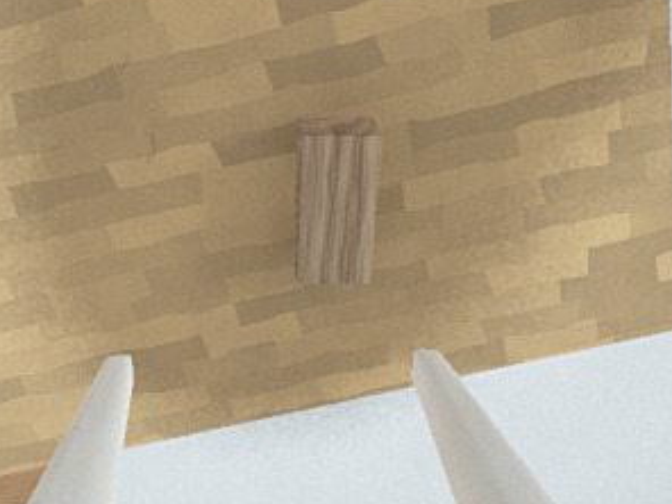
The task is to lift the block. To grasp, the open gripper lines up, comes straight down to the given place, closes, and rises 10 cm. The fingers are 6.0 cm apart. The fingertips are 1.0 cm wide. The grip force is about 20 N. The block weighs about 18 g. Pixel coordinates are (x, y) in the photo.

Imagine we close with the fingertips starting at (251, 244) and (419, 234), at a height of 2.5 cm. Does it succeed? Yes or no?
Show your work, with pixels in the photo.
Way in: clear.
Between the pads: nothing. They close 0.6 cm short of it.
Answer: No
